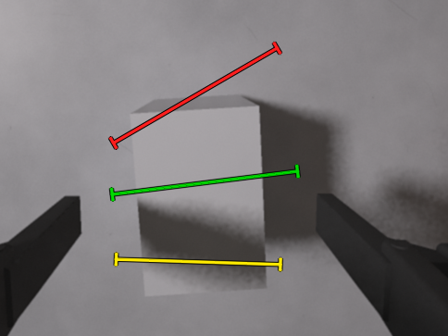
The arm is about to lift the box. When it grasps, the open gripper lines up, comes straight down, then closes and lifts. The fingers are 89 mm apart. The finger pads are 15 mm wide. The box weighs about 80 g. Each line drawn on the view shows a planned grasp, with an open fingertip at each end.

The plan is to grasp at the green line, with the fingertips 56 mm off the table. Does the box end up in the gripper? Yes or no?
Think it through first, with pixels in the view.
Open fingertips: (112, 194) and (297, 171)
Way in: clear.
The fingers overlap it by 25 mm from their tips.
Width at the pads: 51 mm
Once gripped, the pads press on it head-on.
Weight: about 80 g
Center of mass: (200, 176), 1 mm horizontally from the middle of where it's gripped
The pads can hold that.
Answer: Yes
